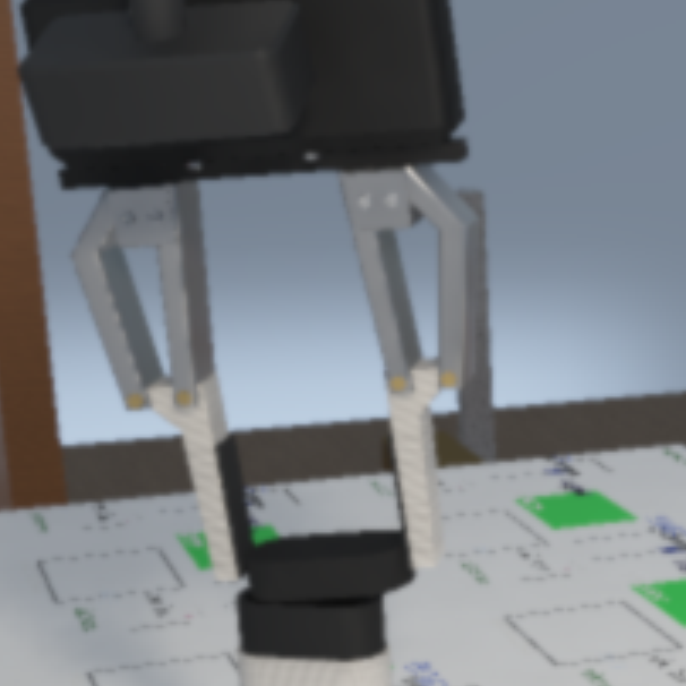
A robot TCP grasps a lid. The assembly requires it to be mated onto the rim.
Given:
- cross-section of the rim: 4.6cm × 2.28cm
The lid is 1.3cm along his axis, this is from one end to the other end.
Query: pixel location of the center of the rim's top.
[309, 595]
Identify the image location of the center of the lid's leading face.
[333, 584]
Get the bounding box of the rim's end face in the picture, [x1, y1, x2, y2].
[235, 582, 383, 608]
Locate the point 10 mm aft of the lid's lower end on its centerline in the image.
[328, 554]
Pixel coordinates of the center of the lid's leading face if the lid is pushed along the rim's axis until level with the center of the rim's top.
[334, 592]
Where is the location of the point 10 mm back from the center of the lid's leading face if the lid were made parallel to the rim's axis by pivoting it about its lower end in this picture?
[331, 554]
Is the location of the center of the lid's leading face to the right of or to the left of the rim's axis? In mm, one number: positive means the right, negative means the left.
7.6
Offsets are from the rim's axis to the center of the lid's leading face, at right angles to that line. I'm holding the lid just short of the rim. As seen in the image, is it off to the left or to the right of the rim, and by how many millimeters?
To the right, 7.6 mm
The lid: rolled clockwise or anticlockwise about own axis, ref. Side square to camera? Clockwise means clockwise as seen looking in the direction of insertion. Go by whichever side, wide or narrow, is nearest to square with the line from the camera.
clockwise
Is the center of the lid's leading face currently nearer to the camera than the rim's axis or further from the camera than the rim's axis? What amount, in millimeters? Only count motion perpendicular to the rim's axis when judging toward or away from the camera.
Can't tell exactly from this view: probably between 11.0 mm nearer and 4.0 mm further. I'd look again from closer, or from another side.
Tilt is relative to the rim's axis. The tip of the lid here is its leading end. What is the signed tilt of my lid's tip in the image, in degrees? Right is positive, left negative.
5°
